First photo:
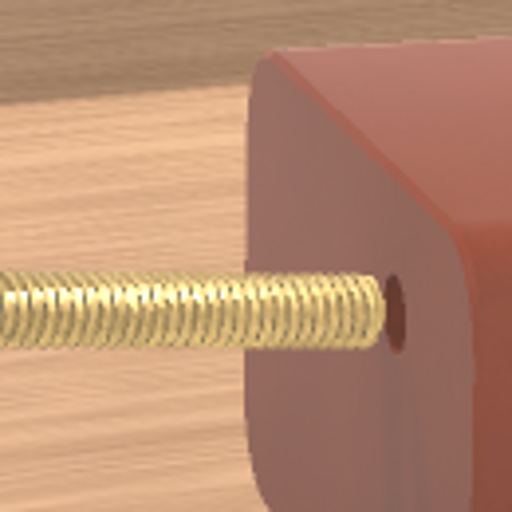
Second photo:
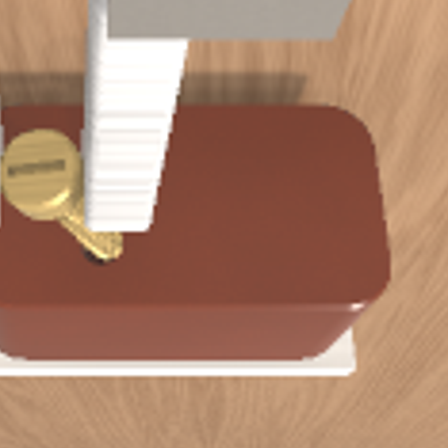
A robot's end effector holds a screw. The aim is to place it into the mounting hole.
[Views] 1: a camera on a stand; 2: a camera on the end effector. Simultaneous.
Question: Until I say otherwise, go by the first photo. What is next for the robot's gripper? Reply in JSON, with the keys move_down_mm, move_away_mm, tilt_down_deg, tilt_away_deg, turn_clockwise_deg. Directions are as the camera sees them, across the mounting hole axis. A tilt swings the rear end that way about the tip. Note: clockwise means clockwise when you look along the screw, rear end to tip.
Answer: {"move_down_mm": 0.4, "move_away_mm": -1.0, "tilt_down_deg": 4, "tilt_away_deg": 17, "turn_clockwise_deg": 0}
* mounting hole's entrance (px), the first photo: (394, 314)
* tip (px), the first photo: (366, 311)
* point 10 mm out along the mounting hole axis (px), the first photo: (272, 322)
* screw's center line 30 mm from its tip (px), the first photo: (32, 309)
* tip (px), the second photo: (107, 243)
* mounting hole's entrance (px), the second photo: (100, 247)
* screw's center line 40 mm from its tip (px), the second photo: (38, 170)
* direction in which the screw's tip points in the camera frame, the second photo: [0.27, 0.21, 0.94]
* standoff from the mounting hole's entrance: 2.0 mm
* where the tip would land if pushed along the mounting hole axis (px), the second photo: (106, 247)
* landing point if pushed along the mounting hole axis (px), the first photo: (391, 309)
